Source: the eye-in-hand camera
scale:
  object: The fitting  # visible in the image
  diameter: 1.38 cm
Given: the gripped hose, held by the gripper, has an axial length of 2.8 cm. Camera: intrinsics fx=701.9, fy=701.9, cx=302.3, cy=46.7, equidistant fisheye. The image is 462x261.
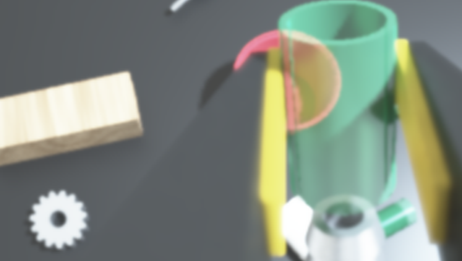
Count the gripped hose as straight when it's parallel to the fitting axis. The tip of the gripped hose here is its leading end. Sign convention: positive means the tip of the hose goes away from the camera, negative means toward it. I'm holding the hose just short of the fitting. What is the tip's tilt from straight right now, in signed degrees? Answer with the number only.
-4
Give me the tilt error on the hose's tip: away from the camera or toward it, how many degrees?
Toward the camera, 4°
